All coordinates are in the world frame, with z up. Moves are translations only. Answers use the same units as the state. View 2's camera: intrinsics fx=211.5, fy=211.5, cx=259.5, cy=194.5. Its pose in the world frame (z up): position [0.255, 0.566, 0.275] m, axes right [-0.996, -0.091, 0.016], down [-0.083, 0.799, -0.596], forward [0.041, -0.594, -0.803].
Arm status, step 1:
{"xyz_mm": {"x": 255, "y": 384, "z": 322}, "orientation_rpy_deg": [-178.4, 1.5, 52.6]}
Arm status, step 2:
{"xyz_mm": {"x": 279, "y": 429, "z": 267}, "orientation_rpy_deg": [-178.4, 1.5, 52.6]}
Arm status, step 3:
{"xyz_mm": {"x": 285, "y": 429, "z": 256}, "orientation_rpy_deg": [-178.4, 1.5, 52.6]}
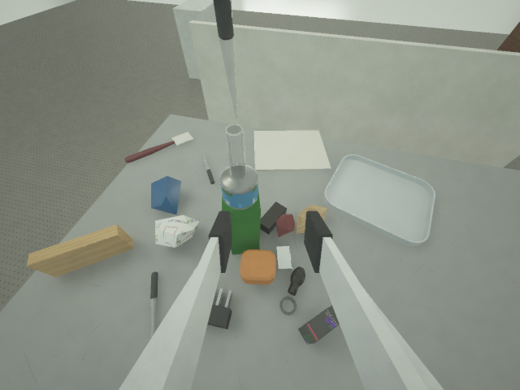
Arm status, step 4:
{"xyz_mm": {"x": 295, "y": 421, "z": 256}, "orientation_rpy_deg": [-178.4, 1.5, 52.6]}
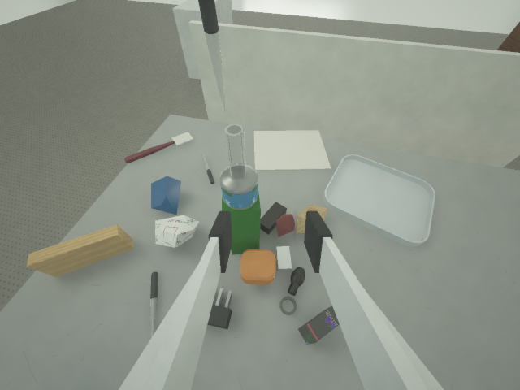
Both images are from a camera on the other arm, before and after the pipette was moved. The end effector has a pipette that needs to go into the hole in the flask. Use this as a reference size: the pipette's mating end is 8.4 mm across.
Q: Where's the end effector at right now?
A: {"x": 295, "y": 421, "z": 256}
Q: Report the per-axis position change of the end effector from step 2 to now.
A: {"x": 16, "y": -8, "z": -11}
